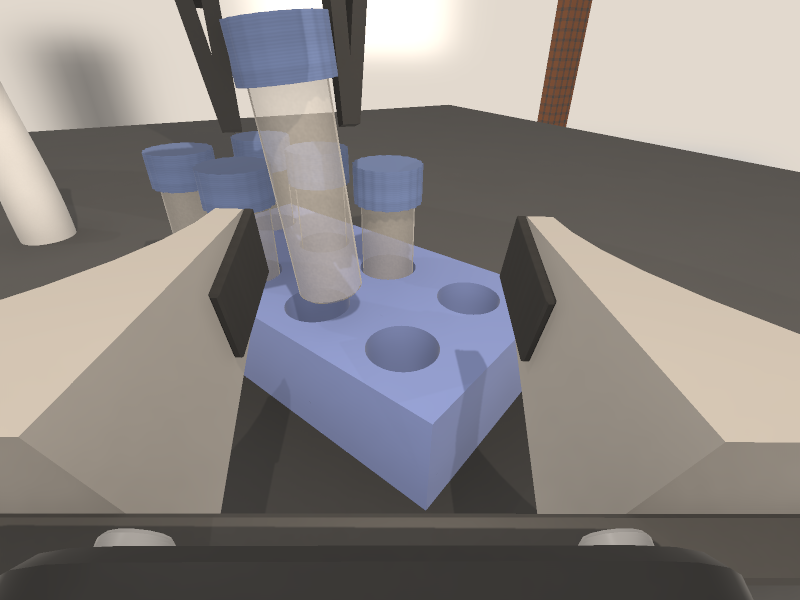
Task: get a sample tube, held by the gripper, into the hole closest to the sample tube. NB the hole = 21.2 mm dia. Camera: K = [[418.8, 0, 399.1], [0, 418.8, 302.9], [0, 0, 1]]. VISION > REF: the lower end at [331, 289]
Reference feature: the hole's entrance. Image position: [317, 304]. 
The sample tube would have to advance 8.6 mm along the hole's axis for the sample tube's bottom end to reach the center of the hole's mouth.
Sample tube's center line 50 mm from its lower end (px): [294, 111]
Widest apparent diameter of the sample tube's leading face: 57 px
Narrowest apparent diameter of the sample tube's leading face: 27 px
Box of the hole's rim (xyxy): [284, 288, 349, 322]
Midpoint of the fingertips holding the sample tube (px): [293, 128]
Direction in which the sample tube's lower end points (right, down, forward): [0.10, 0.85, 0.52]
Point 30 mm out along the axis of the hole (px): [308, 216]
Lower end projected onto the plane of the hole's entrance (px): [333, 312]

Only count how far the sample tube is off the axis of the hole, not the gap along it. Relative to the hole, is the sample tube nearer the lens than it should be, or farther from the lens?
Nearer

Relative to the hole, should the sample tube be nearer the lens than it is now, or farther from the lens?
Farther

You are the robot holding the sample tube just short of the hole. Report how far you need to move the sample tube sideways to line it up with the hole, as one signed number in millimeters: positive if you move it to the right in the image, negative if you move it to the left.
-5 mm

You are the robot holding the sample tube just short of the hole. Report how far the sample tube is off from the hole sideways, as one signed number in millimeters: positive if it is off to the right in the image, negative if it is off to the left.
+5 mm

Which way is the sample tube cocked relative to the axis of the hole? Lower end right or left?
Right

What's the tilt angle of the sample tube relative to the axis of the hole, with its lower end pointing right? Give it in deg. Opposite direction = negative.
6.1

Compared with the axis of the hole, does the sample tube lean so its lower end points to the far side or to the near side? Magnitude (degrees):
Near side, 1.3°
